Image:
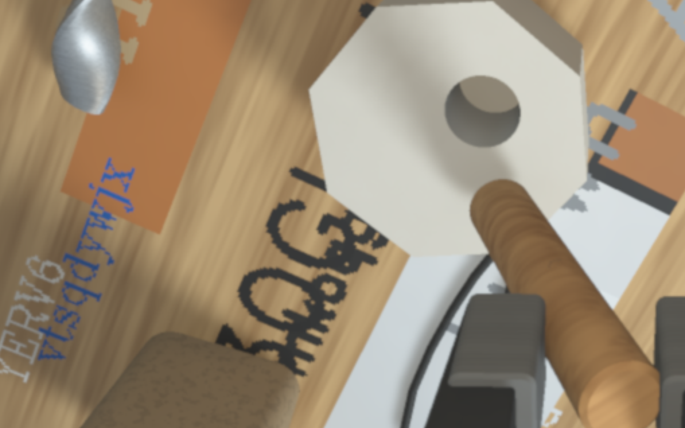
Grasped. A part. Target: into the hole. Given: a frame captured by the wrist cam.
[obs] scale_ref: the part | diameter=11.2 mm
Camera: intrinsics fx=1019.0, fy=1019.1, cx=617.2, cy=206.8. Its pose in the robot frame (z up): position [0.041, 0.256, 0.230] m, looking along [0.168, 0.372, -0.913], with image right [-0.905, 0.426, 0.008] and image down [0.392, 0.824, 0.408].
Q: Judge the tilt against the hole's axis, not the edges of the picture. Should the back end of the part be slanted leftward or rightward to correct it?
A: It should be slanted leftward.

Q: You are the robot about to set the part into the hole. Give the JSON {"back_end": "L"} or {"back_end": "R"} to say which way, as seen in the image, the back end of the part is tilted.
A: {"back_end": "R"}

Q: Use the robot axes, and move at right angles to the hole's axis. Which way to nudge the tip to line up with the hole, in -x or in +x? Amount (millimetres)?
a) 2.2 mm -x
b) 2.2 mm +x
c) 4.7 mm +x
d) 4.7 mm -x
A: d

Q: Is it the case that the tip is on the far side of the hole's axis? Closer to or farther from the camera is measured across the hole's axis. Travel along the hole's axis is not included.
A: yes

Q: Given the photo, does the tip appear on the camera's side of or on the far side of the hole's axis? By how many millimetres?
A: far side, 14.9 mm

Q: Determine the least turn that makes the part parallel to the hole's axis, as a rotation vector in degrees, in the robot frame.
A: [7, 18, 0]

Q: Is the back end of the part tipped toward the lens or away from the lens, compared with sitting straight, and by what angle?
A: Toward the lens, 7°

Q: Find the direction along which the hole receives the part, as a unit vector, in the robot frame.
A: [0.00, 0.00, -1.00]
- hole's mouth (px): (482, 112)
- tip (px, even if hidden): (499, 206)
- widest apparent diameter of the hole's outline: 77 px
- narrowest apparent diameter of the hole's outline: 71 px
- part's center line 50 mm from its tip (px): (584, 340)
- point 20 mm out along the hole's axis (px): (468, 153)
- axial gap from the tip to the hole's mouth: 3.9 mm
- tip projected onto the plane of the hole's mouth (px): (501, 198)
